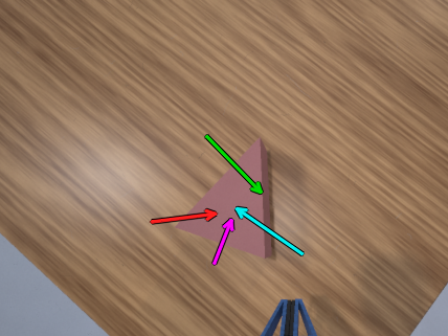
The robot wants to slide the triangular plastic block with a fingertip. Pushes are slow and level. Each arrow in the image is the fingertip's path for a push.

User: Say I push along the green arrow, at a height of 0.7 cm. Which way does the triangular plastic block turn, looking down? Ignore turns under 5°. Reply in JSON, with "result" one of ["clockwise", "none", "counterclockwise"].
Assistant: {"result": "clockwise"}
